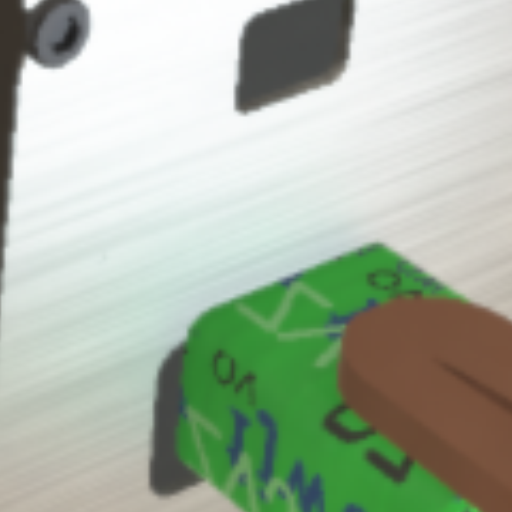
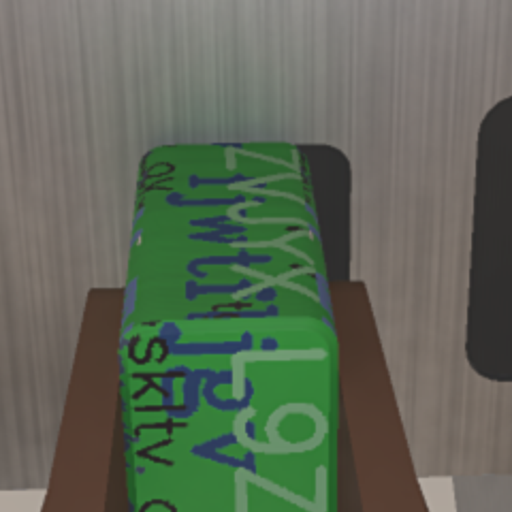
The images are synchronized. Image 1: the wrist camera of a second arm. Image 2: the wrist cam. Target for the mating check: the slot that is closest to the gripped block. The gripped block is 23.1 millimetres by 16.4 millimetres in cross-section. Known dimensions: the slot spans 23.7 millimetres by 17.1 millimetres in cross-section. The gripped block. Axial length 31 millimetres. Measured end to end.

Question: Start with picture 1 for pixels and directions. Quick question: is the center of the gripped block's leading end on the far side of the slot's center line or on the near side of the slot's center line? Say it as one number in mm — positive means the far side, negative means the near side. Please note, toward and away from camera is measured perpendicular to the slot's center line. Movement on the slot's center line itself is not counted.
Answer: -1.9
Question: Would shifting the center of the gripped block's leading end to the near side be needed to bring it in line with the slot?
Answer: No
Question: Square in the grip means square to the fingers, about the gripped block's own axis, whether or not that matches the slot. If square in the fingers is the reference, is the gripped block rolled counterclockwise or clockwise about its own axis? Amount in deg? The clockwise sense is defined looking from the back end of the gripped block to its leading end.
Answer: 0°
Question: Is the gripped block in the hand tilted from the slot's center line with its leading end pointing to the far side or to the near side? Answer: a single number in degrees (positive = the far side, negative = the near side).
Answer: 0
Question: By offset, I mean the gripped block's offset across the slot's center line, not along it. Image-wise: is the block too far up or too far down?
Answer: Too far up
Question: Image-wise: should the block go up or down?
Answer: Down
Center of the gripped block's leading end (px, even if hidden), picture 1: (278, 349)
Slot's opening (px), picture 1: (257, 386)
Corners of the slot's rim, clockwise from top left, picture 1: (157, 351), (368, 265), (344, 418), (147, 506)
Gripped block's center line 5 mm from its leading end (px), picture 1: (315, 376)
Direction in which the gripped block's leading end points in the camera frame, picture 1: [-0.56, -0.57, 0.60]
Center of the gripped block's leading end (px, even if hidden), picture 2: (225, 245)
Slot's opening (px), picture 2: (265, 252)
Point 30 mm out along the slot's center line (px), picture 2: (281, 448)
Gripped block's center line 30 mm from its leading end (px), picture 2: (231, 441)
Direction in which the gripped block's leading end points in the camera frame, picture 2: [-0.02, -0.39, 0.92]
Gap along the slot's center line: 0.7 mm
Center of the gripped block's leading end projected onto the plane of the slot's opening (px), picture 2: (225, 241)
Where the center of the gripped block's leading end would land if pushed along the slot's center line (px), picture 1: (273, 345)
